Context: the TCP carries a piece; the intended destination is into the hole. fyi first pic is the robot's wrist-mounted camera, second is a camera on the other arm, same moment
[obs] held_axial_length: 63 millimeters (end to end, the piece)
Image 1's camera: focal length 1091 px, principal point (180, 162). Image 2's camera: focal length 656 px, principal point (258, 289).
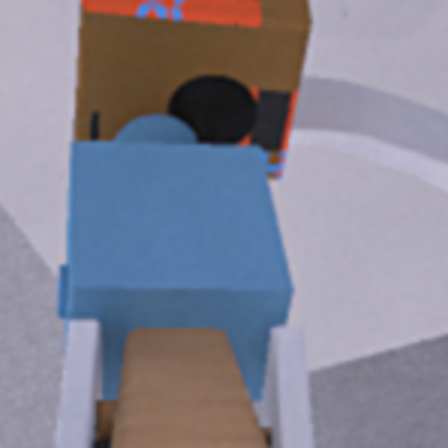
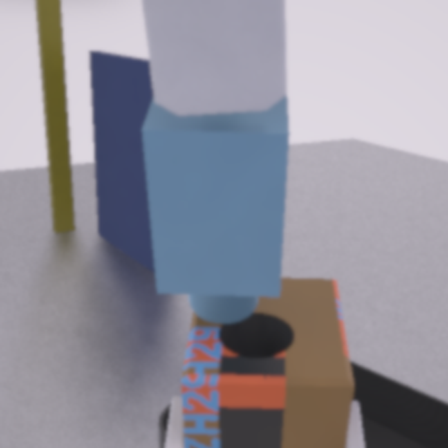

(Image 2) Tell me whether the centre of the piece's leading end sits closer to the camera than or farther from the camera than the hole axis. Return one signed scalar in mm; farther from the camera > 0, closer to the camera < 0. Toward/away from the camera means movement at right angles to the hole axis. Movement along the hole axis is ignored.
7.9

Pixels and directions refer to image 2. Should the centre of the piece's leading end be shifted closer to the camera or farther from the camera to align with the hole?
closer

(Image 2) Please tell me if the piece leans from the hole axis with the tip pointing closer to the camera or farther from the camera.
farther

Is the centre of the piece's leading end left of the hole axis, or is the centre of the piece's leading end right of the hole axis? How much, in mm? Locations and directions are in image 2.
5.9 mm left

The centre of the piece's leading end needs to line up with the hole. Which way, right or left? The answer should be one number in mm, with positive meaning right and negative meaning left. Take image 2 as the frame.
5.9

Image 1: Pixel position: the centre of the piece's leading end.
(154, 148)

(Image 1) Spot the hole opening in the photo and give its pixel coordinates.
(212, 113)

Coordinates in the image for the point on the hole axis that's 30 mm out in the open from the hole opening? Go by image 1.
(214, 253)

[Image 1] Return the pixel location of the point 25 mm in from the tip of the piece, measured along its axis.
(167, 265)

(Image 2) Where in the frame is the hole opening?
(256, 334)

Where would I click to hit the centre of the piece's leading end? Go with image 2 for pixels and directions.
(223, 301)

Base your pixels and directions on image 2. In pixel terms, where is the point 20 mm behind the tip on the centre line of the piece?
(222, 207)

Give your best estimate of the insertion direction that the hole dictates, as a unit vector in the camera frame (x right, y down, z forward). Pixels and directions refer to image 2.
[-0.02, 0.84, 0.55]

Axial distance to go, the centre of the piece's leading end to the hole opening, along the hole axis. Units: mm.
1.4 mm

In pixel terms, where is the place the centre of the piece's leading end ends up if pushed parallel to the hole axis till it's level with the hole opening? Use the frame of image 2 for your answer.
(223, 308)

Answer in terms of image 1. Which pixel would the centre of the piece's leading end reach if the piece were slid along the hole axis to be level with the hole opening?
(155, 142)
